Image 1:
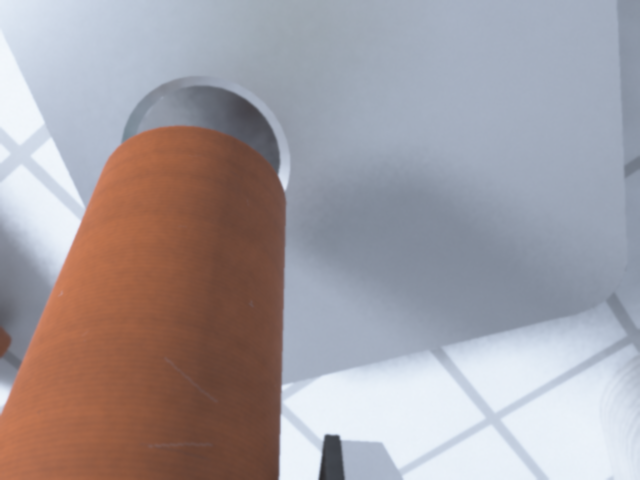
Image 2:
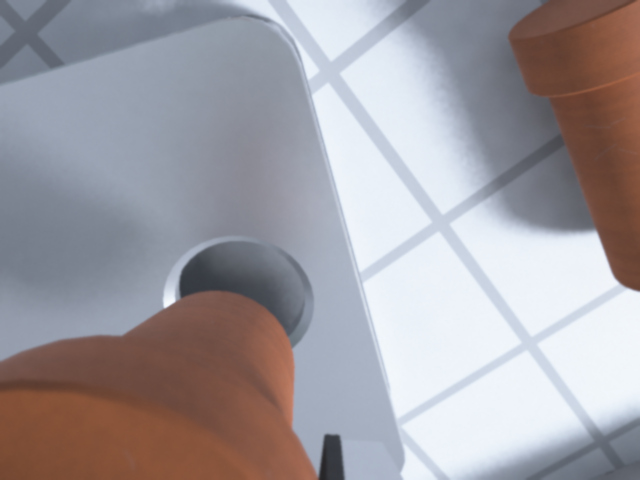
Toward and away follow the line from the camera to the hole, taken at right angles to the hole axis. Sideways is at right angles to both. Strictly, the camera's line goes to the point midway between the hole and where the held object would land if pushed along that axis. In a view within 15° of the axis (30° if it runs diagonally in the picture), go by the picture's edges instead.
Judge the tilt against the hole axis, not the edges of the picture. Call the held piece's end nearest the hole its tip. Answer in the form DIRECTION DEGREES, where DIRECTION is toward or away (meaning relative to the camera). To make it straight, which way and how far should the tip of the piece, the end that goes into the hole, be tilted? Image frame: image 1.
away 18.5
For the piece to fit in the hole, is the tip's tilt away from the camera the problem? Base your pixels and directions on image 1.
No
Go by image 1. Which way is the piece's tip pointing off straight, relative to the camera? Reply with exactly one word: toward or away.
toward
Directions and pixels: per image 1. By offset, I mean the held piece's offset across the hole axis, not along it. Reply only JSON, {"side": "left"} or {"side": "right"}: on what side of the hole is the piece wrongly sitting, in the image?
{"side": "right"}
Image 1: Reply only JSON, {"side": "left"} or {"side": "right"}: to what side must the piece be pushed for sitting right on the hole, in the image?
{"side": "left"}
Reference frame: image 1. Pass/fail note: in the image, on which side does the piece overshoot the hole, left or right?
Right
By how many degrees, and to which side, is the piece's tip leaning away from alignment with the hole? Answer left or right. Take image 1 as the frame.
10.9 degrees, left
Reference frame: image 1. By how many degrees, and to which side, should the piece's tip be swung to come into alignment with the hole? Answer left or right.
10.9 degrees, right
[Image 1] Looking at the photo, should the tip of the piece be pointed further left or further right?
It should be pointed further right.
